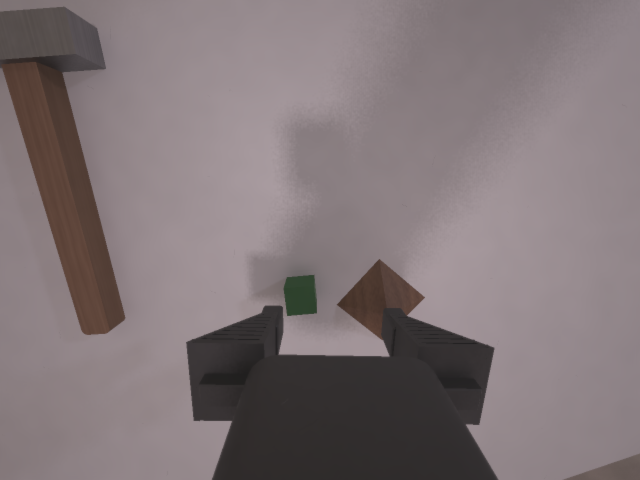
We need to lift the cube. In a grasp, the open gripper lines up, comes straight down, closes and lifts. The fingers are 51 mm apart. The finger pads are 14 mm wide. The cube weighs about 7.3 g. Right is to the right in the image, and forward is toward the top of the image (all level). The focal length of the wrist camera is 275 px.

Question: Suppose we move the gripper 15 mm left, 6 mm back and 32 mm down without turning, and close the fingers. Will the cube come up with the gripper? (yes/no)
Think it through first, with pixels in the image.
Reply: Open fingertips: (265, 302) and (345, 304)
Their height above the table: 28 mm
Way in: clear.
Between the pads: nothing. They close 8 mm short of it.
Answer: no
